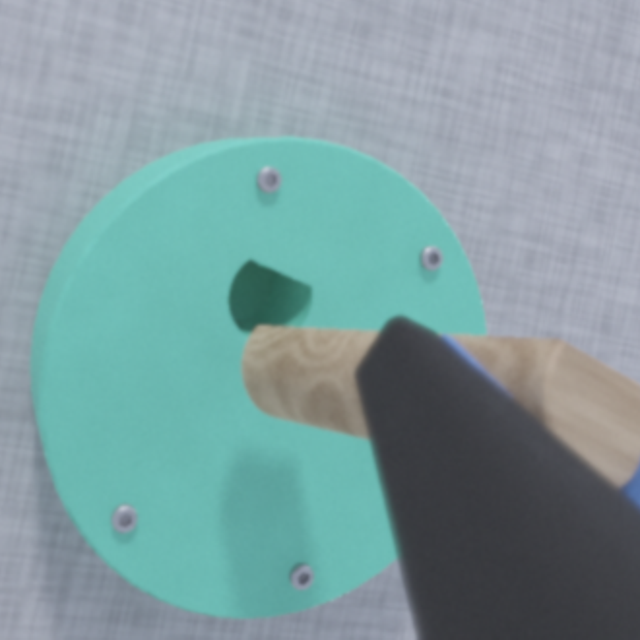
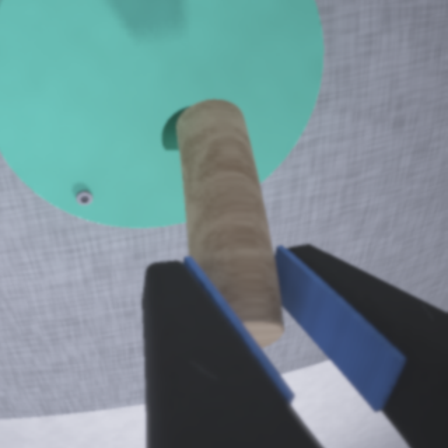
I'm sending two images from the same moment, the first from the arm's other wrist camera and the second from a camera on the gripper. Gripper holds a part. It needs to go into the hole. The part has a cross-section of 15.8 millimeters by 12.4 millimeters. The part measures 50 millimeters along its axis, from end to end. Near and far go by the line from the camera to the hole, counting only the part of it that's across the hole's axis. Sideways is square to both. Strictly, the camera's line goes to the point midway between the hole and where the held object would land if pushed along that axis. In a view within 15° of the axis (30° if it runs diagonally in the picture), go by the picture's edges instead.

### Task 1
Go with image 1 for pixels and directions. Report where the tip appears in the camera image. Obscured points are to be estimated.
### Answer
(280, 366)
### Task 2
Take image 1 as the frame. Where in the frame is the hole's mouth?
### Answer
(271, 297)
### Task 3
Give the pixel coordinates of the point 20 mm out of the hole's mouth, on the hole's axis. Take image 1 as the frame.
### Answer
(327, 324)
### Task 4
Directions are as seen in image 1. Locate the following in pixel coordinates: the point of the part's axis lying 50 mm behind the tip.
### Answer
(597, 407)
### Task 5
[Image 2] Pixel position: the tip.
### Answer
(210, 124)
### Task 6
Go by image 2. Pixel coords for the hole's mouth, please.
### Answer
(192, 134)
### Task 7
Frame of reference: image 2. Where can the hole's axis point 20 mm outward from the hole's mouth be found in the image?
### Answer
(214, 179)
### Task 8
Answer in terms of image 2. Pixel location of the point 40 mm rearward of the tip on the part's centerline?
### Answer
(234, 285)
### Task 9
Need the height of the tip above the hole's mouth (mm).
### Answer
11.9 mm
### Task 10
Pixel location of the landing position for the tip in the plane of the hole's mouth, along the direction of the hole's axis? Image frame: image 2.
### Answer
(196, 100)
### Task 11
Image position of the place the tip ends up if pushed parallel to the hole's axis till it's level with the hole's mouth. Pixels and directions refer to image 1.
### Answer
(251, 346)
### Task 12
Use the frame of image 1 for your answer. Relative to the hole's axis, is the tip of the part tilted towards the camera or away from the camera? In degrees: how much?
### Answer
Towards, 4.5 degrees
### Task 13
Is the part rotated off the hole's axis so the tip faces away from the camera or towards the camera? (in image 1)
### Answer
Towards
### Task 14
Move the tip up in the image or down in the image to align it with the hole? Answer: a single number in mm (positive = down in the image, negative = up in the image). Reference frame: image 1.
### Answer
-9.3
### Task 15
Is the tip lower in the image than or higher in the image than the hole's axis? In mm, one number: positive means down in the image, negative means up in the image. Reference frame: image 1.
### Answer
9.3
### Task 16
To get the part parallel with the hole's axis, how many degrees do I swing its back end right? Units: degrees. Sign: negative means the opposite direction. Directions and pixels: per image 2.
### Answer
13.9
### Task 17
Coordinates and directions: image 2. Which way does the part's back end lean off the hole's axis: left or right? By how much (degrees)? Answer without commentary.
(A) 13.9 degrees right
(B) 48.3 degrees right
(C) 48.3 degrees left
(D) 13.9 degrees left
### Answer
D
